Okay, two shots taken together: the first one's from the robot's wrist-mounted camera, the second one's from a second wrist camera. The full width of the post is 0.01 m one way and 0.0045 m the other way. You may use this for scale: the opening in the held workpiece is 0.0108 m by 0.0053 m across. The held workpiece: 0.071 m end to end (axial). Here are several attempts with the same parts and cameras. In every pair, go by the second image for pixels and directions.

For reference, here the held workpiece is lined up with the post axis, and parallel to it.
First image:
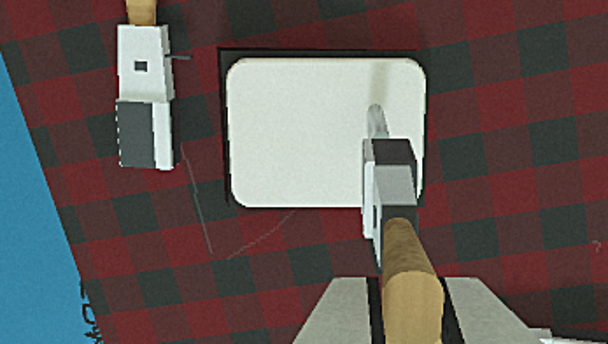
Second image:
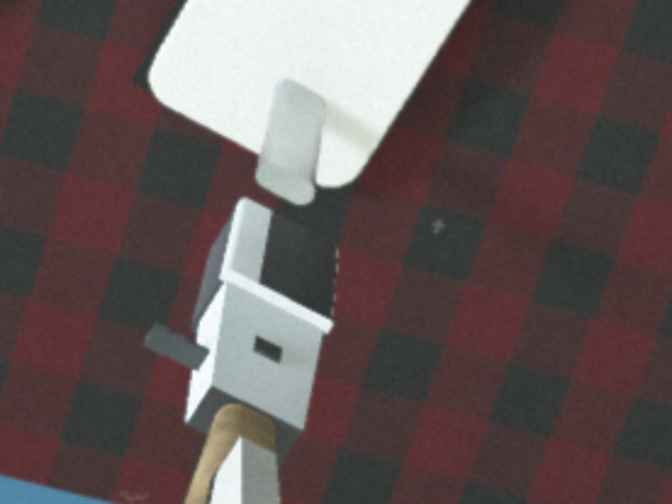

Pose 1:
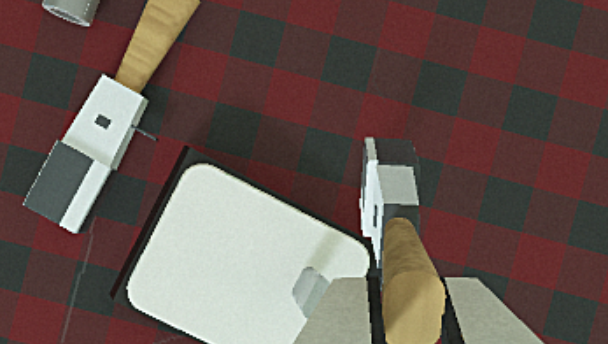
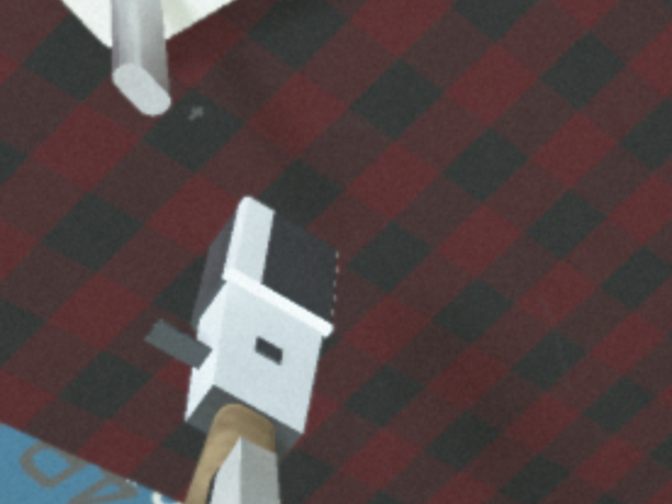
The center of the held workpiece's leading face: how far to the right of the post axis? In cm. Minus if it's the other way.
+1.56
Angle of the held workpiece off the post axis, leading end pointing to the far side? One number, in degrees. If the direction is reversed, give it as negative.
+16.0
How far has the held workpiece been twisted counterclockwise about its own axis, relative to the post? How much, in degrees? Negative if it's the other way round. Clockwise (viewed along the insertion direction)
+25.4
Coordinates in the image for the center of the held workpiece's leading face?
(274, 249)
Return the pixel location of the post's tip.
(141, 89)
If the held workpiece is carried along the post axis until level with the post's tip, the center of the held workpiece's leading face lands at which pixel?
(270, 225)
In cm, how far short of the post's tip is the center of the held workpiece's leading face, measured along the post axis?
0.49 cm

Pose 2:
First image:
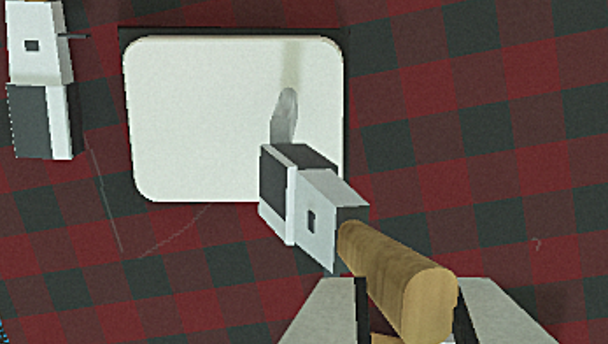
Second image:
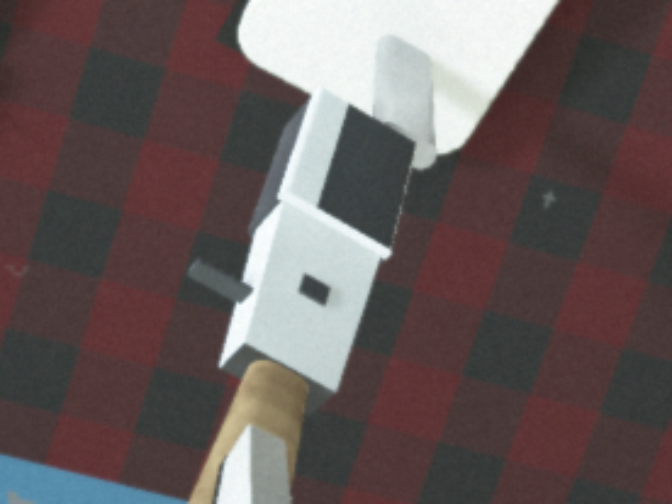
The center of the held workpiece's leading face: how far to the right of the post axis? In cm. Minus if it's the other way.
-0.75
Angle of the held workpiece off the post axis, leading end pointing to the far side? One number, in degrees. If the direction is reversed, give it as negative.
-18.7
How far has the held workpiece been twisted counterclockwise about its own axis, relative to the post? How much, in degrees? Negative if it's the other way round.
-3.3
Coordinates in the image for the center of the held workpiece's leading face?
(350, 134)
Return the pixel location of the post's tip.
(404, 145)
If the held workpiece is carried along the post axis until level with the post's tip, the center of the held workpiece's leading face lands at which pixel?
(351, 121)
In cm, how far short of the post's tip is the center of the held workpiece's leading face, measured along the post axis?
0.44 cm

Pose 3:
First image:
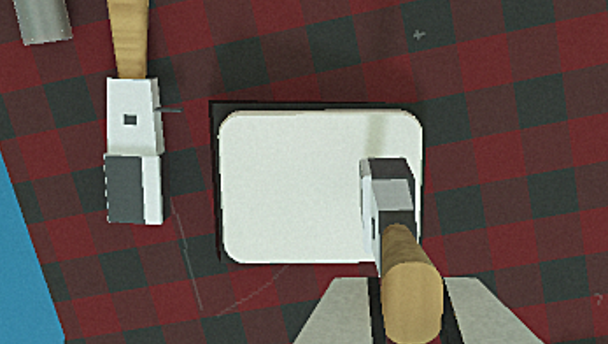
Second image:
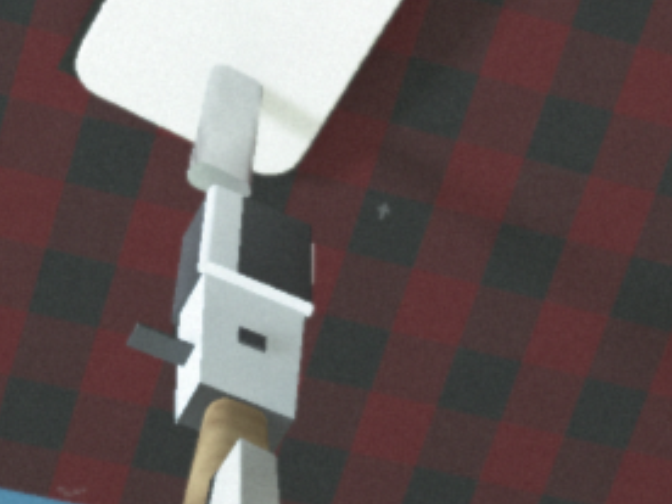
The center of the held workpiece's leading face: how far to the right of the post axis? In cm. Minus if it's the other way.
+0.52
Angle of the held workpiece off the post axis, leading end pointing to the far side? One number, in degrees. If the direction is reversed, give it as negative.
+0.8
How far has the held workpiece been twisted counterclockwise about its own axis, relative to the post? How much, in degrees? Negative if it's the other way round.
+2.0
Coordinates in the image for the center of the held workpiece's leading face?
(247, 232)
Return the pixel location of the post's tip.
(219, 183)
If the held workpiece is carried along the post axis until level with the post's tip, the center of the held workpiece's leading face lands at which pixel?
(252, 197)
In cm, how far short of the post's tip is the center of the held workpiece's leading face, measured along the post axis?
0.95 cm

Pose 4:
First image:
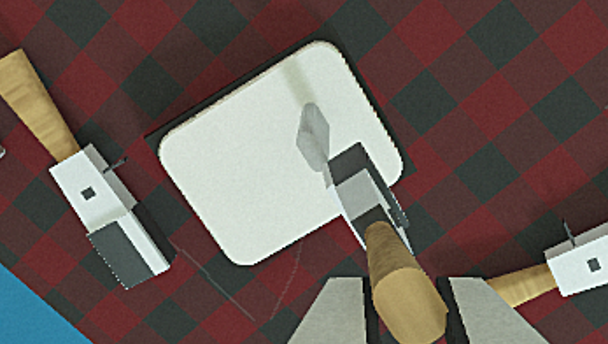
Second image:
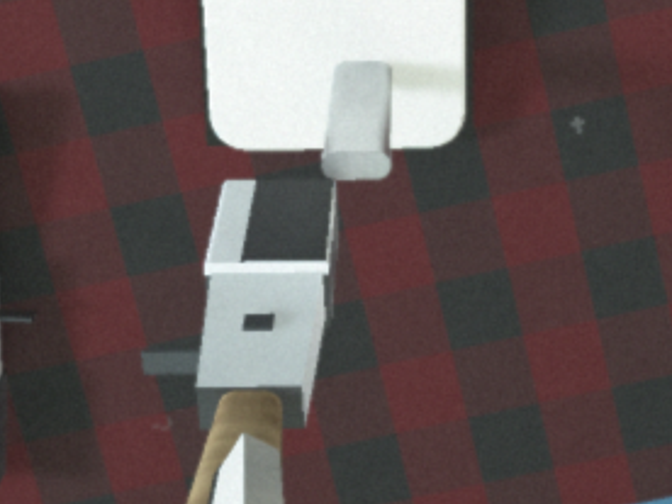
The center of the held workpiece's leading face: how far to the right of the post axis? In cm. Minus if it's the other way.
-0.98
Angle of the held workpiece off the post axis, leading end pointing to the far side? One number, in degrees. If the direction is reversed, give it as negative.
-5.2
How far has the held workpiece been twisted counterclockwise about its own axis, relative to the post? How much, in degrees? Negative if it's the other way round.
+0.5
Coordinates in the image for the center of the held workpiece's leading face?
(281, 209)
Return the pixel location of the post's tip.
(356, 165)
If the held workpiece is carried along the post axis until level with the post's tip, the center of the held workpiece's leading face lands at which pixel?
(283, 200)
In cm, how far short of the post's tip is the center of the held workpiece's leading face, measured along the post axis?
0.27 cm
